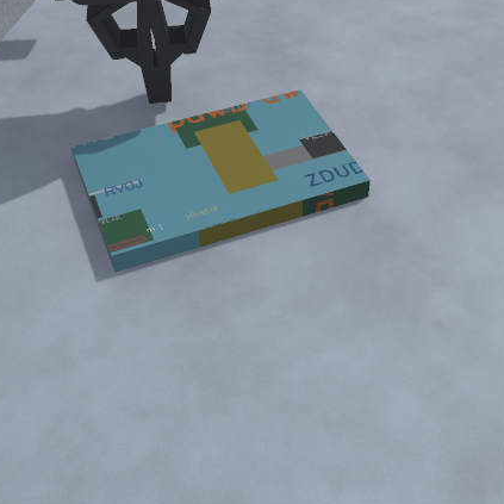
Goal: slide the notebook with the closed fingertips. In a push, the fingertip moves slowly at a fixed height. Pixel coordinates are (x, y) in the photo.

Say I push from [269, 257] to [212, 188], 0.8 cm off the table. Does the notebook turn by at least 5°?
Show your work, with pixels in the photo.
In the photo, it goes mostly up.
The center of mass is at [217, 171].
The push's line passes left of the center of mass.
Pushing up, left of the center of mass, turns it clockwise.
Answer: Yes
